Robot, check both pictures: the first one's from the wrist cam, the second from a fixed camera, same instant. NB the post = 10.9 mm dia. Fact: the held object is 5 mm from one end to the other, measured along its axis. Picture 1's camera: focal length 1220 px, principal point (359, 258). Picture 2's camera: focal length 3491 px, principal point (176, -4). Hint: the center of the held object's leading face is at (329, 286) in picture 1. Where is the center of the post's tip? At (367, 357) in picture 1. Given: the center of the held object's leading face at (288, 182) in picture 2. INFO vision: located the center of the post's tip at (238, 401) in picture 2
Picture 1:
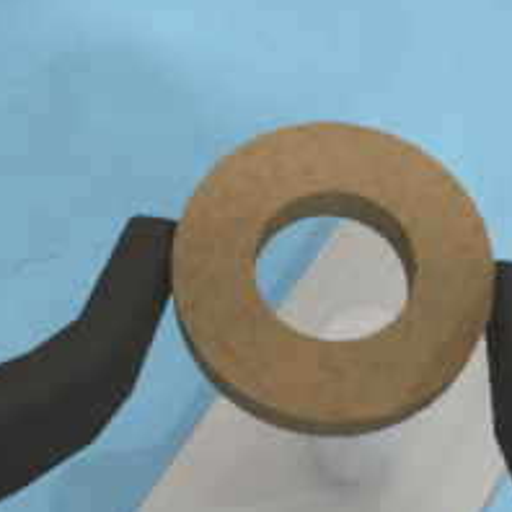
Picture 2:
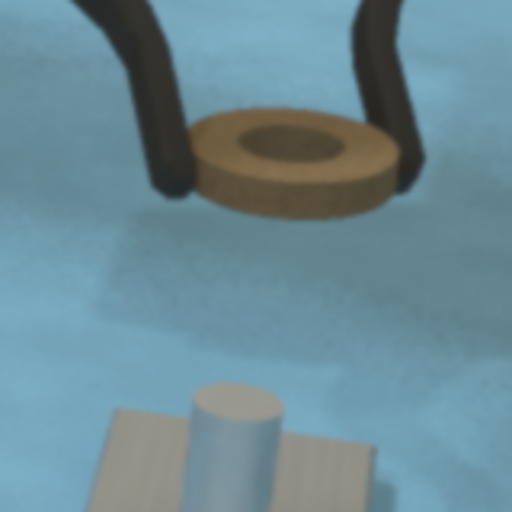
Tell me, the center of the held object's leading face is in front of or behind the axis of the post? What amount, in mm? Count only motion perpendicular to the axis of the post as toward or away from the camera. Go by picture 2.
5.3 mm behind
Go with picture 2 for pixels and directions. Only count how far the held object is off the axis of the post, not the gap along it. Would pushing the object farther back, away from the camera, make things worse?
Yes
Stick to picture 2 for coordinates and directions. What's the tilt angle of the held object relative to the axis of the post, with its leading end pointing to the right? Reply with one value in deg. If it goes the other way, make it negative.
2.8
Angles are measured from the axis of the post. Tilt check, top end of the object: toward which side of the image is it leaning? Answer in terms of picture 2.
Left
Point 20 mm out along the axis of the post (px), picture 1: (382, 280)
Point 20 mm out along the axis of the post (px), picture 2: (258, 244)
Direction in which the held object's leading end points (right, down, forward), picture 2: [-0.06, 0.95, 0.31]
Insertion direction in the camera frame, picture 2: [-0.11, 0.95, 0.29]
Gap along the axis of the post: 26.2 mm
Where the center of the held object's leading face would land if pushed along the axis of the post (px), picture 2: (261, 386)
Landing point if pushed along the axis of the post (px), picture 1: (320, 388)
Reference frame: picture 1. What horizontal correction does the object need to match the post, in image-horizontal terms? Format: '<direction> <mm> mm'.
right 4.3 mm
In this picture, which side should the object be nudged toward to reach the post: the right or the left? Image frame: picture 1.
It should be nudged toward the right.
